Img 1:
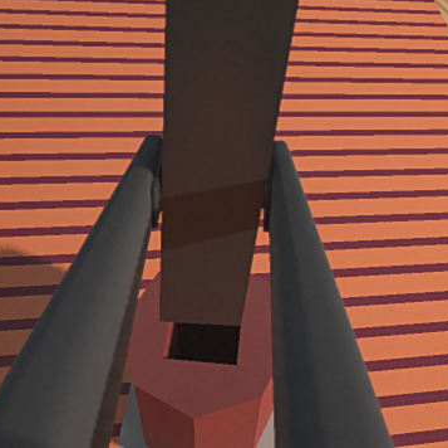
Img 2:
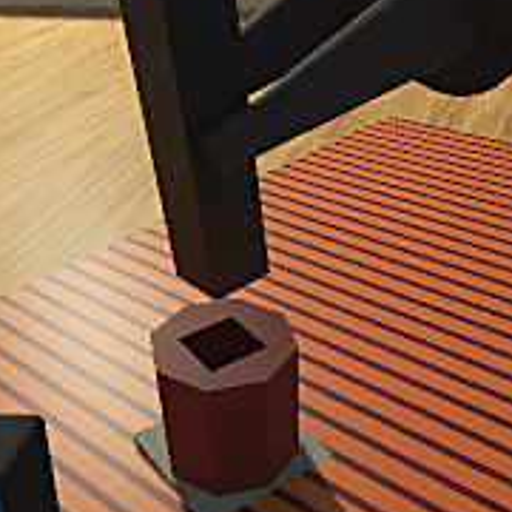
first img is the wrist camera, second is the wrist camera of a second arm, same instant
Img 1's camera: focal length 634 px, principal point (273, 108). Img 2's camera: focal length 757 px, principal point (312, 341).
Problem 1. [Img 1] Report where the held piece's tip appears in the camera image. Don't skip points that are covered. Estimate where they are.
(202, 290)
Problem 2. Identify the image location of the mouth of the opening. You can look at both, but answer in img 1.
(204, 326)
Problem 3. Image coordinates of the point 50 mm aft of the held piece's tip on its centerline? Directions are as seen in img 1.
(216, 147)
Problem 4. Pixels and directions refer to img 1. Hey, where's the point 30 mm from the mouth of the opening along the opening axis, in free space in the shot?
(204, 267)
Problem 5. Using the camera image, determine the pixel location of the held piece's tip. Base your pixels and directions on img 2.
(223, 277)
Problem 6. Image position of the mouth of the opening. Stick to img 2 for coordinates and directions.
(221, 343)
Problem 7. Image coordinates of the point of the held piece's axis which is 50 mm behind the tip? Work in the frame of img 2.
(194, 106)
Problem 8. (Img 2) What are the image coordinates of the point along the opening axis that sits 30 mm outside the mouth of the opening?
(214, 258)
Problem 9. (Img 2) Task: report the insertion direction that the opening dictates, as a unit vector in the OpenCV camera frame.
[-0.01, 0.79, 0.62]
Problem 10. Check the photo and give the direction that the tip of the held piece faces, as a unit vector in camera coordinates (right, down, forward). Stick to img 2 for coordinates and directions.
[0.07, 0.79, 0.61]
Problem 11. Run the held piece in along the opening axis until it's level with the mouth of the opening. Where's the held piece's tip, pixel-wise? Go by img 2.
(228, 340)
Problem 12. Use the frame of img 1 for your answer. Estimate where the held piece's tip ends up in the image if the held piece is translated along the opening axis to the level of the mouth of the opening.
(202, 334)
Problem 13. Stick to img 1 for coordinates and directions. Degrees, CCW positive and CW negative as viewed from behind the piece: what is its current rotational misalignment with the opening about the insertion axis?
4°
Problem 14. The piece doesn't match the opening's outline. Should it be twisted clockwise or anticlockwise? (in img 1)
clockwise
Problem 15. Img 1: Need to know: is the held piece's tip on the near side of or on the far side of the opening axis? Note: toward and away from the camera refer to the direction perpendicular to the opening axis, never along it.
Near side
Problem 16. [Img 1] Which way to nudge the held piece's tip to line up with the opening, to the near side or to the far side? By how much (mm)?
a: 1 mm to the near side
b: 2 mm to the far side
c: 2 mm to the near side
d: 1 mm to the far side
b
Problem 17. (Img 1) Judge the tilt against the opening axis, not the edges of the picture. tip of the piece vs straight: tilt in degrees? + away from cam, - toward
-3°
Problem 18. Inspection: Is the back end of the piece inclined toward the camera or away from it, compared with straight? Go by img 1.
The back end is inclined 3° away from the camera.
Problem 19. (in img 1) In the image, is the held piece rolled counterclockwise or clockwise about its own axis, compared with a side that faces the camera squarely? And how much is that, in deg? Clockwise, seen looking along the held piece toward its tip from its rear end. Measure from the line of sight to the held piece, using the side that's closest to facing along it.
Counterclockwise, 1 degree
